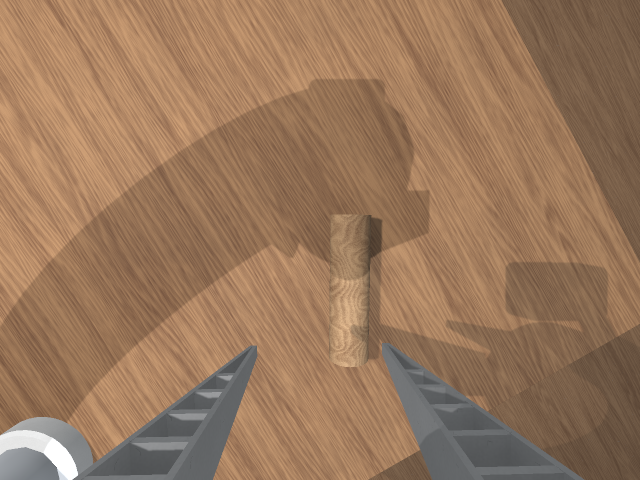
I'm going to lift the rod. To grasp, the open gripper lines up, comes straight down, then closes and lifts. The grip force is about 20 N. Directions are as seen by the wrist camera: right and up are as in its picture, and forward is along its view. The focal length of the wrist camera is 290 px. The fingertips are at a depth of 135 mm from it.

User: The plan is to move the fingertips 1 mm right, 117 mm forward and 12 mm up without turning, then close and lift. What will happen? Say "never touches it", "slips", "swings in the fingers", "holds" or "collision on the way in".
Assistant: collision on the way in
